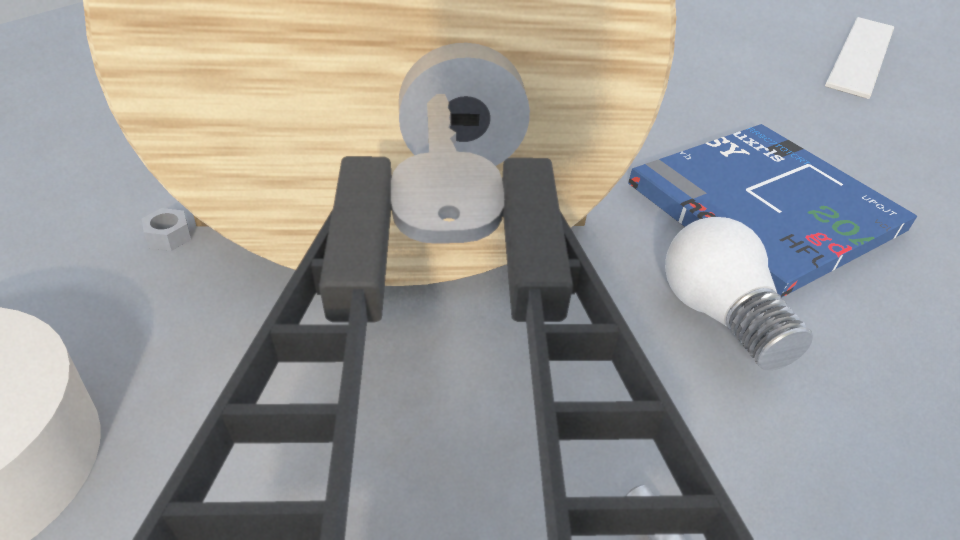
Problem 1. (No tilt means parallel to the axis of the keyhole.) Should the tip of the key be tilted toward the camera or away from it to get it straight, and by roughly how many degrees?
Away from the camera, 8.1°

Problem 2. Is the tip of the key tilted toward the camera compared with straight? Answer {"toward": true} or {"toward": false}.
{"toward": true}

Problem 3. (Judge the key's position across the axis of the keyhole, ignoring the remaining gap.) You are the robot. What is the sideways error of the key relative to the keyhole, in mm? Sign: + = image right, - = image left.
-4.7 mm

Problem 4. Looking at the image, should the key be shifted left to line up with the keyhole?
No

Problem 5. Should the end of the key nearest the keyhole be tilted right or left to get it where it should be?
left

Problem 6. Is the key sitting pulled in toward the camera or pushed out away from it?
Pulled in toward the camera, 9.8 mm.

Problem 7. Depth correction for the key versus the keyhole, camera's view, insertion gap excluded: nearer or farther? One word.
farther
